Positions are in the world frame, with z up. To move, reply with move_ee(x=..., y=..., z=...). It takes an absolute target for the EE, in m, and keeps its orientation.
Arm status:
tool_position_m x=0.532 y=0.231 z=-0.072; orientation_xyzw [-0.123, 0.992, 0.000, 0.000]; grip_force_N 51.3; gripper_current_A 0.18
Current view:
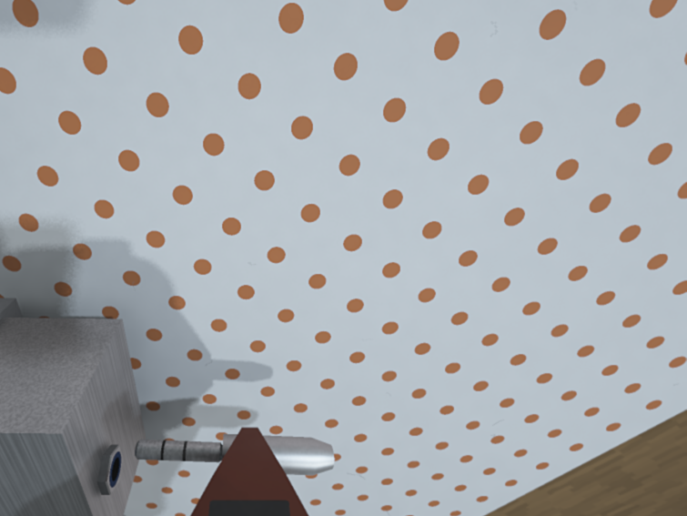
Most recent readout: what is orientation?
[-0.123, 0.992, 0.000, 0.000]
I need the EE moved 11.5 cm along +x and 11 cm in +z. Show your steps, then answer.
Now at x=0.532 y=0.231 z=-0.072
Move by x=0.115 y=0.000 z=0.110
x: 0.532 + 0.115 = 0.647
y: 0.231 + 0.000 = 0.231
z: -0.072 + 0.110 = 0.038
=> move_ee(x=0.647, y=0.231, z=0.038)
